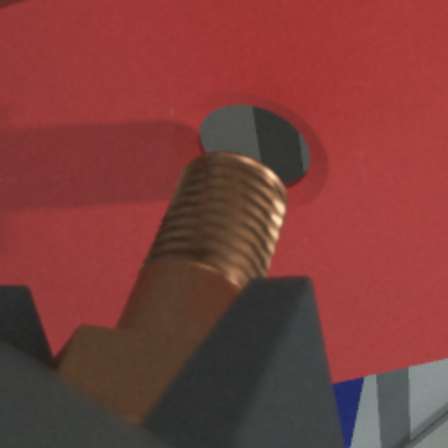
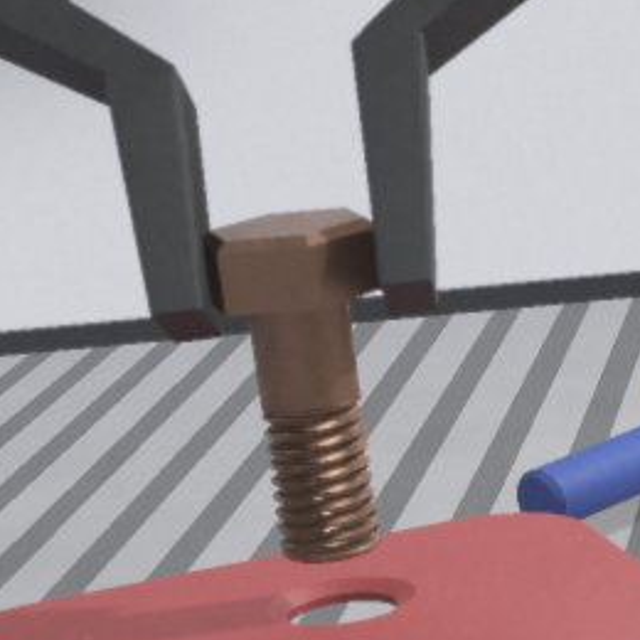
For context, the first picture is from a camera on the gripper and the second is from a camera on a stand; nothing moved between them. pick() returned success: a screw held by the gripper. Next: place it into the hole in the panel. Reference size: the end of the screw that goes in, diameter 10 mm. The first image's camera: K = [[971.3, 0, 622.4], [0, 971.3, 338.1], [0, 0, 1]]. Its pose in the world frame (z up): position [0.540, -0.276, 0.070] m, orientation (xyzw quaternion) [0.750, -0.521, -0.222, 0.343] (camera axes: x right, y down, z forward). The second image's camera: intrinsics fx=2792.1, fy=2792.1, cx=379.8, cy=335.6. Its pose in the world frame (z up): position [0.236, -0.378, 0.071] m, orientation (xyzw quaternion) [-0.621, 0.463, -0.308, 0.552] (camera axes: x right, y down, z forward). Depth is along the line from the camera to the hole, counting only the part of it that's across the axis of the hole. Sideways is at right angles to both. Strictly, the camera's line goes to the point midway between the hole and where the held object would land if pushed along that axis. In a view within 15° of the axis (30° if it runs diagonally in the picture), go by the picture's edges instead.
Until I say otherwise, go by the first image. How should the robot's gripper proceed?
It's lined up and straight, so guide it straight in.
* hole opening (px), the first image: (252, 156)
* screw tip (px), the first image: (236, 190)
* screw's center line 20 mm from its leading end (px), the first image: (178, 347)
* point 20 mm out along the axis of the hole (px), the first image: (198, 301)
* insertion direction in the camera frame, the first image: [-0.02, -0.75, 0.67]
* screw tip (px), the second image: (331, 549)
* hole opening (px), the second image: (341, 600)
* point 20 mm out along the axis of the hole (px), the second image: (313, 401)
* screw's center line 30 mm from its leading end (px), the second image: (289, 246)
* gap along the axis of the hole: 5.3 mm
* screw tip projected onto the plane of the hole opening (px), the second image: (338, 600)
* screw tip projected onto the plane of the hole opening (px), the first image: (249, 155)
